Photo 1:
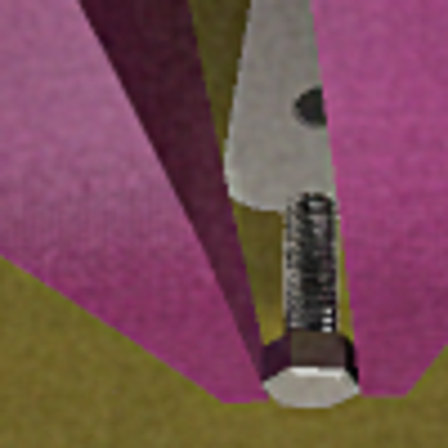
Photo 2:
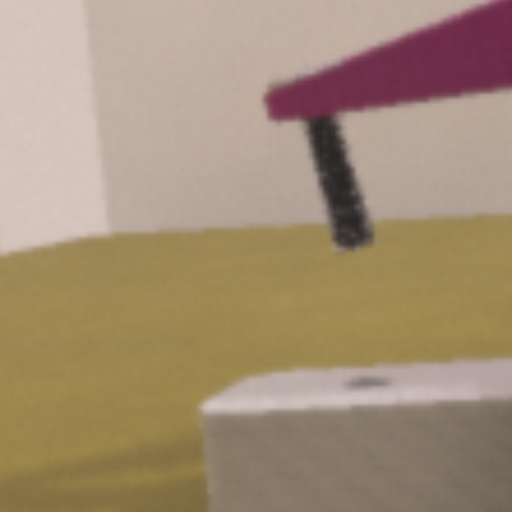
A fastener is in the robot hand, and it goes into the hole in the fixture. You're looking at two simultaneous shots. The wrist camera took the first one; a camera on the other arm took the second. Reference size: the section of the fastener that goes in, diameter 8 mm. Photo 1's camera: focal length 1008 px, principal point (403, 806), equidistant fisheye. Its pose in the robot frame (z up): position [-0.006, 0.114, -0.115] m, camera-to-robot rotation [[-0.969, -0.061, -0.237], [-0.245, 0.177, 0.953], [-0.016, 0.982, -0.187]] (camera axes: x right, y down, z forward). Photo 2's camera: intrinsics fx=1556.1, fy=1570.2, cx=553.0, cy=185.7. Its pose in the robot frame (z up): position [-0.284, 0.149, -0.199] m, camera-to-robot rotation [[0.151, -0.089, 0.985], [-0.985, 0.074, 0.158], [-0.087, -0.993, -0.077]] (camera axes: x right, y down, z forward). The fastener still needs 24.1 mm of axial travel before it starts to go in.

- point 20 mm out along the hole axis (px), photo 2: (358, 270)
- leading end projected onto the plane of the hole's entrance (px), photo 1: (322, 108)
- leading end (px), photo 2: (356, 246)
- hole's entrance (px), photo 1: (322, 109)

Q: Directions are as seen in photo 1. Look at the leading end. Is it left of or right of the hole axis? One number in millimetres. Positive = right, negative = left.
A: 0.0
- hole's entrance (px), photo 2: (369, 382)

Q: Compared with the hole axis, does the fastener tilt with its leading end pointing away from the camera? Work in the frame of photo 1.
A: no
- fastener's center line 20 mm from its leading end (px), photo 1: (311, 316)
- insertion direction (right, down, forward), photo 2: [0.09, 0.99, 0.08]
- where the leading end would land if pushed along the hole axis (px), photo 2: (369, 382)

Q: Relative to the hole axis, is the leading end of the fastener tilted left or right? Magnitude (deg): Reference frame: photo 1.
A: 4° left

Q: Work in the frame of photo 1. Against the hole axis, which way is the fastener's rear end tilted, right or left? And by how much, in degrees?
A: 4° right
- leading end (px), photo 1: (312, 206)
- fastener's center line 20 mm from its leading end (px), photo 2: (325, 137)
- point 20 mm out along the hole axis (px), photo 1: (314, 188)
